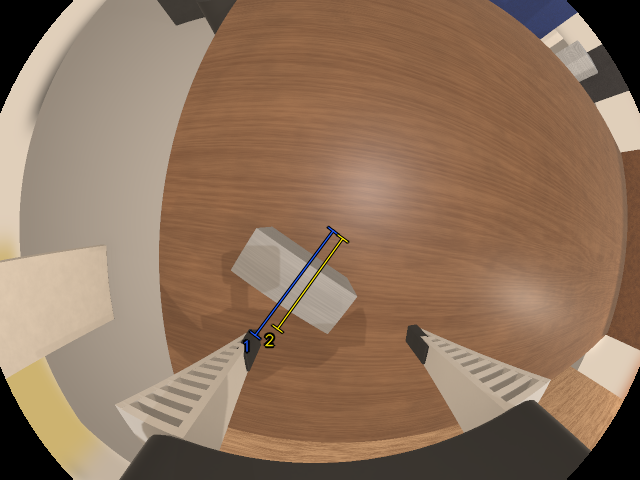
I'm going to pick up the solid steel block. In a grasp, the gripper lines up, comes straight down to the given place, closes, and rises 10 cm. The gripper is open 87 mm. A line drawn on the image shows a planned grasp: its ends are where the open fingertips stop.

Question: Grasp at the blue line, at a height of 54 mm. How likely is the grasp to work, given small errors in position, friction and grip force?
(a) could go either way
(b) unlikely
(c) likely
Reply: b
